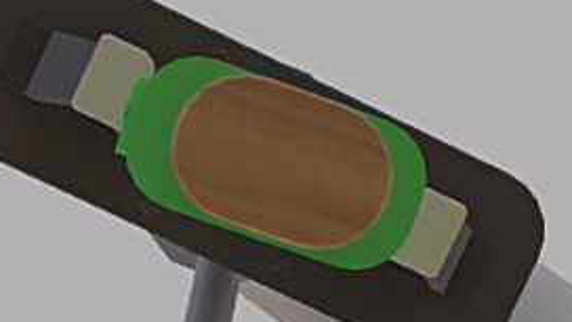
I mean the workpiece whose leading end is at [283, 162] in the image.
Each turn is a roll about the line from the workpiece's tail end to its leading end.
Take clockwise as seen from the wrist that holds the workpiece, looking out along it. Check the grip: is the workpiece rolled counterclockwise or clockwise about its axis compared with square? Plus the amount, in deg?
clockwise, 6°

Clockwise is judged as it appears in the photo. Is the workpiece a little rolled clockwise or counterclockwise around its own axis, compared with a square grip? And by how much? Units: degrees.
counterclockwise, 6°
